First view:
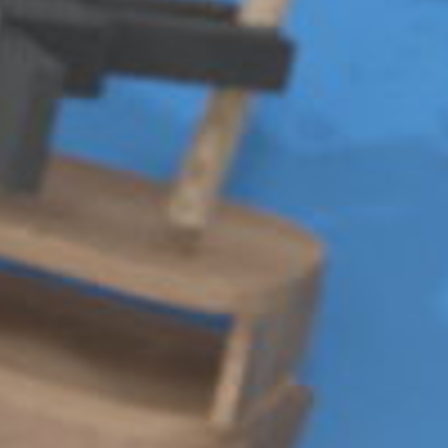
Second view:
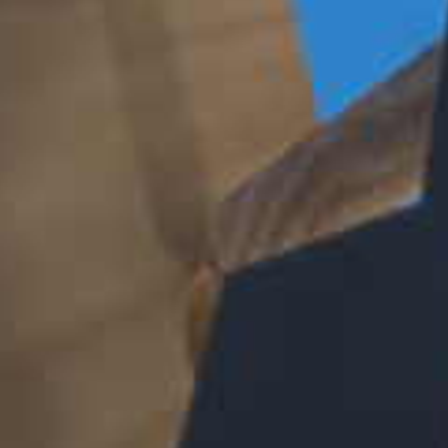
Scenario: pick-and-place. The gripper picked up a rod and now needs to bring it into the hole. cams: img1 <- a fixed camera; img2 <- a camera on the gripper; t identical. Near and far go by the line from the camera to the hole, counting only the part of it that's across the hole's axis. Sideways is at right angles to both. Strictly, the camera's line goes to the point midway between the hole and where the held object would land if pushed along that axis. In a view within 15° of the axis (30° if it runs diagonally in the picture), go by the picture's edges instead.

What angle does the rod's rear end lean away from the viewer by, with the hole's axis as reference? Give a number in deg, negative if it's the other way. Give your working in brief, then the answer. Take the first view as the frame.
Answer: If it were straight, the rod would be seen about 76° from end-on
It's seen about 89° from end-on
Its rear end leans 89 - 76 = 13° away from the viewer, so its tip points toward the viewer
=> +13
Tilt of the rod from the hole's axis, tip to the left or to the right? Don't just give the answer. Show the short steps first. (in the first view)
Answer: Tip at (180, 229)
30 mm back along its center line: (247, 56)
If it were straight, that would be at (221, 52)
The difference has a component of 25.9 px to the right
At about 6.13 px/mm, that's 25.9 / 6.13 = 4.2 mm
Its rear end leans asin(4.2 / 30) = 8° that way, so its tip points to the left
=> Left
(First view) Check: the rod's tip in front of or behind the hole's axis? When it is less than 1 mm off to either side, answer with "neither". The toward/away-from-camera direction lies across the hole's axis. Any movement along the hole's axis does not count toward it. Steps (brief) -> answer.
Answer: The first view: tip at (180, 229), hole at (177, 248)
The second view: tip at (227, 264), hole at (225, 337)
Let g be the gap along the axis, d the offset away from the first view's camera, and s the offset to the right in the first view
s ≈ -0.2 mm
In the first view it looks 2.9 mm out along the axis: 0.97 g + 0.25 d = 2.9
In the second view it looks -4.1 mm across the axis (down is positive): -0.95 d - 0.32 s = -4.1
Solving: g = 1.9 mm, d = 4.4 mm
=> Behind
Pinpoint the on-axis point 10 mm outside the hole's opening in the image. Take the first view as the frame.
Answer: (191, 188)
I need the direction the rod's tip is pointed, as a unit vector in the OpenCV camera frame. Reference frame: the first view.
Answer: [-0.35, 0.92, -0.16]
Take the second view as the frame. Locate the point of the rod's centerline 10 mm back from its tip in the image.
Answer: (351, 173)
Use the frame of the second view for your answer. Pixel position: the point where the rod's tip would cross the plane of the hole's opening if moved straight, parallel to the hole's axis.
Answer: (202, 273)
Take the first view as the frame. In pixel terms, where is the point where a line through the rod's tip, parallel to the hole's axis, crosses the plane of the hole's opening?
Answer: (178, 241)
